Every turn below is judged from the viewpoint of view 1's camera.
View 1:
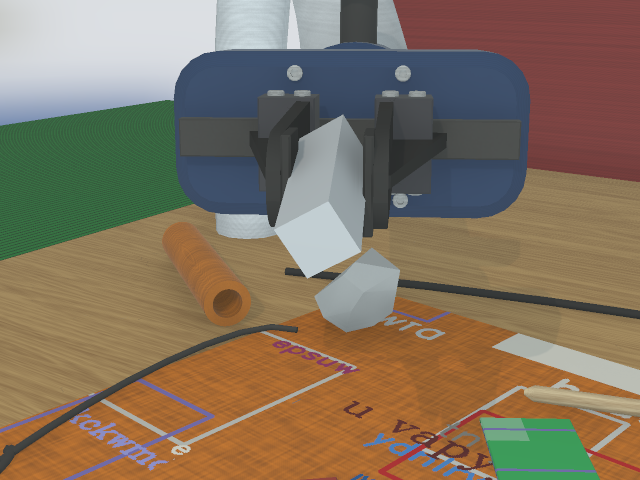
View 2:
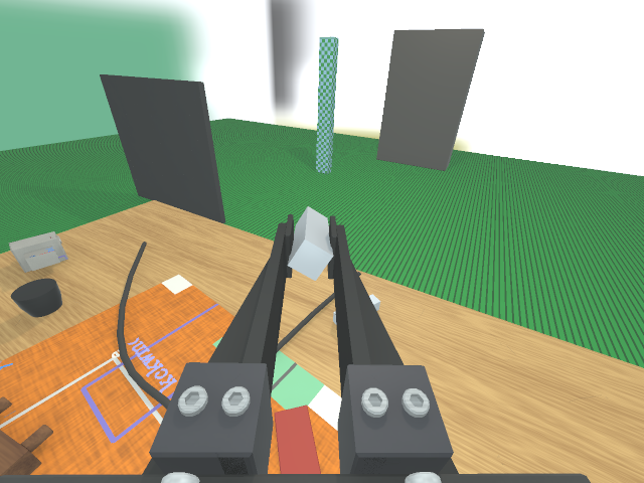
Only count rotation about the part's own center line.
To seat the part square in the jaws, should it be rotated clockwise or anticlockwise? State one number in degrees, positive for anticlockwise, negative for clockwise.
-30
